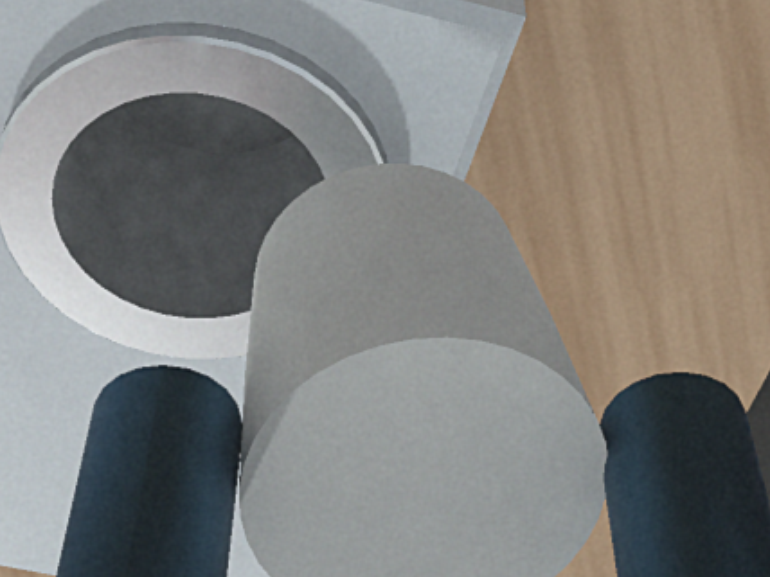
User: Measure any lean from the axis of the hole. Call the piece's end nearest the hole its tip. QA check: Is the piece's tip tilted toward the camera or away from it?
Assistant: The tip is tilted 6° away from the camera.

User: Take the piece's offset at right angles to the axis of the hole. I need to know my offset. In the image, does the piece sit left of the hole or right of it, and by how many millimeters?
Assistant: Right of it, 17.1 mm

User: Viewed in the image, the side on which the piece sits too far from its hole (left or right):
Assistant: Right

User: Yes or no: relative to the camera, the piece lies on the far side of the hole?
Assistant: No

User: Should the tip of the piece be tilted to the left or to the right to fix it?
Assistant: The tip should be tilted to the right.

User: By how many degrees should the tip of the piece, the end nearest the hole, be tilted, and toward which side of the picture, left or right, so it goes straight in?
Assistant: 5° to the right

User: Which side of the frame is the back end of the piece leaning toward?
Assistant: Right
